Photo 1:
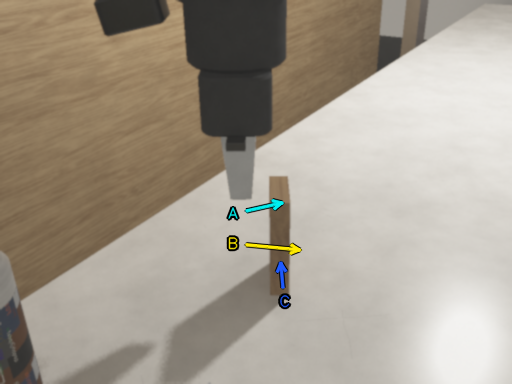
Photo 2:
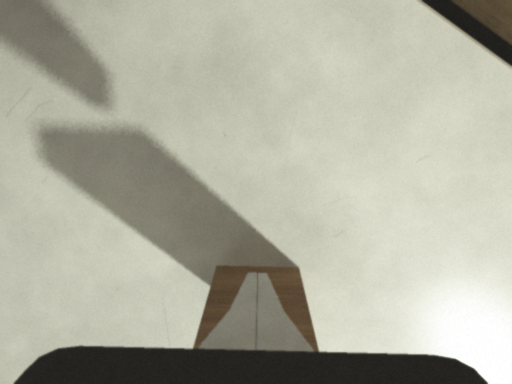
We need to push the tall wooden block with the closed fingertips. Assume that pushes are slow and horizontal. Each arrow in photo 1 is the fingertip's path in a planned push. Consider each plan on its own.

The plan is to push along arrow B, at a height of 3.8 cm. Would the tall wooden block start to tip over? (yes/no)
yes

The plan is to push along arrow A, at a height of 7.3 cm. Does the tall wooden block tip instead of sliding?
Yes.

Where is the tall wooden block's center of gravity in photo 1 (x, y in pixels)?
(279, 235)
